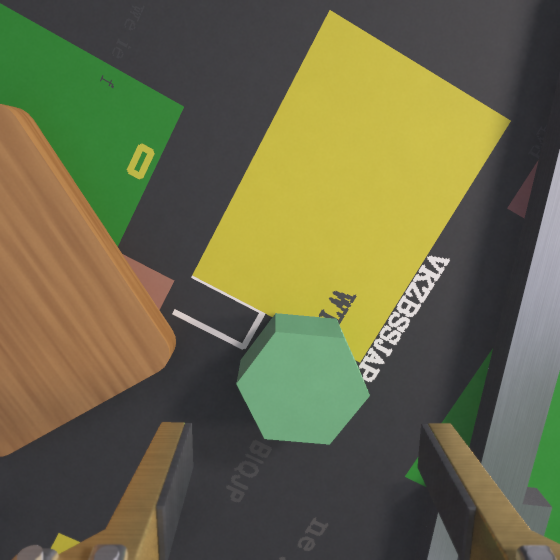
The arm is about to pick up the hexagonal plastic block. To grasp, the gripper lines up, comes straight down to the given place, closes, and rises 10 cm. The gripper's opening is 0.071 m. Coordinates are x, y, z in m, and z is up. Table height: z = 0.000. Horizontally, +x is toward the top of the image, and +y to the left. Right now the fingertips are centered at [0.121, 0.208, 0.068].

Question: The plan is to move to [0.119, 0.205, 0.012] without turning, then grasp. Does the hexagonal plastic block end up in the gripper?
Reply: Yes

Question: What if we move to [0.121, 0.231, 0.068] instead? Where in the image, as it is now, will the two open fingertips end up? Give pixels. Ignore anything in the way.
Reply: [117, 445] and [344, 445]

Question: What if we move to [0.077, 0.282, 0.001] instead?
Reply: [60, 450] and [212, 450]
